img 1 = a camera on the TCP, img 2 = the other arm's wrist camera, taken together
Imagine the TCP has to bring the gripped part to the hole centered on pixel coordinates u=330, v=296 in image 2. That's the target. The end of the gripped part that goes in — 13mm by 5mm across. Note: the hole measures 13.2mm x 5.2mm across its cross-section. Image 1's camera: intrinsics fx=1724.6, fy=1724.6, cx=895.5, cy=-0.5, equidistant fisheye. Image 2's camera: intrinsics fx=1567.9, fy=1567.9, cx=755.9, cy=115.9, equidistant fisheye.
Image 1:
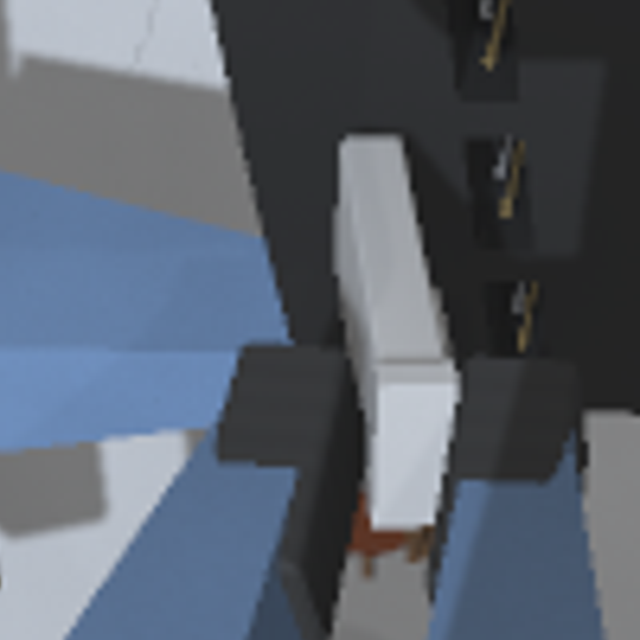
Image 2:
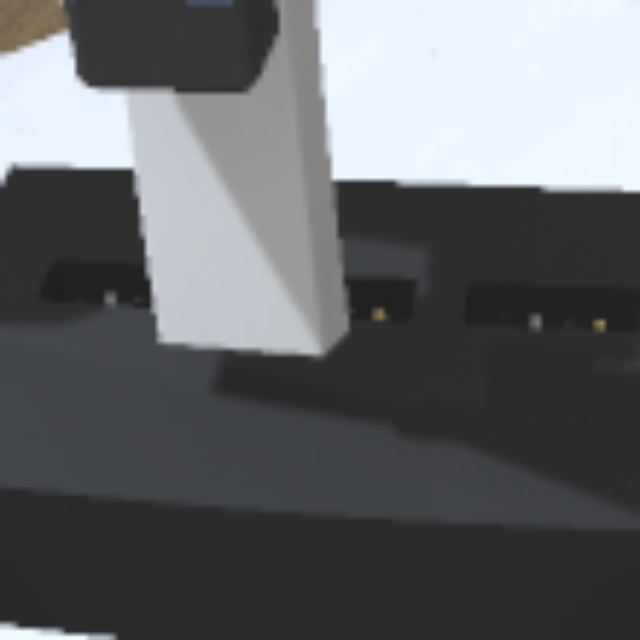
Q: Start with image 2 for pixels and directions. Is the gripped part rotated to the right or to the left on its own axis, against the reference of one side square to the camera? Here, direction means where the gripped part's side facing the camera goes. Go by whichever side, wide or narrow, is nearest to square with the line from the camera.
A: Left
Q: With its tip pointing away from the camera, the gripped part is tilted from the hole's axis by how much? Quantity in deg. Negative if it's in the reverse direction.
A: -18
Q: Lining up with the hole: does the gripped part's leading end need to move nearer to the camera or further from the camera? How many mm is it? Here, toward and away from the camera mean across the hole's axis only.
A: 8.9 mm further
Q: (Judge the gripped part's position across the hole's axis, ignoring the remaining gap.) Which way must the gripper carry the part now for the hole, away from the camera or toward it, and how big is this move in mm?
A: Away from the camera, 8.9 mm.
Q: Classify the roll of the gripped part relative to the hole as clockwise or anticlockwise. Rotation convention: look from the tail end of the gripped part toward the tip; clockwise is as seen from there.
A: Clockwise
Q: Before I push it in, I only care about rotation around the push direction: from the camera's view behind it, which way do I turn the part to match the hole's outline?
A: Counterclockwise
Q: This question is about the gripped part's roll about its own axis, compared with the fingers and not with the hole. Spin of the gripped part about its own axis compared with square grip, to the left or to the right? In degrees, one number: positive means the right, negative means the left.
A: -10
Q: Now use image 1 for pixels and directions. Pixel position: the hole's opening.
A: (499, 196)
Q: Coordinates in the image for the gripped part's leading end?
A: (367, 200)
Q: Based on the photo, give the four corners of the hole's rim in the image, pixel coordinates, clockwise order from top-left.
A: (462, 137), (524, 139), (535, 252), (477, 249)
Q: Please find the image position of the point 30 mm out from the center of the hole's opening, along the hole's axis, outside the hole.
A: (447, 479)
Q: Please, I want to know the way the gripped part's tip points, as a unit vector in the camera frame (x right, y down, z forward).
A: [-0.34, -0.52, 0.78]
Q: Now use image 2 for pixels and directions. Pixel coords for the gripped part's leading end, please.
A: (254, 338)
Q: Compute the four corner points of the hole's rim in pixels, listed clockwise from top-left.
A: (255, 270), (419, 278), (410, 322), (240, 313)
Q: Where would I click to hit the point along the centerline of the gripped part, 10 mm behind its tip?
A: (236, 202)
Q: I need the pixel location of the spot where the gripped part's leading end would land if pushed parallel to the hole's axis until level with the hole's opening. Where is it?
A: (262, 385)
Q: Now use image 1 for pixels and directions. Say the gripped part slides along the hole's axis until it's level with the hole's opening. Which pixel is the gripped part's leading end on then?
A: (377, 163)
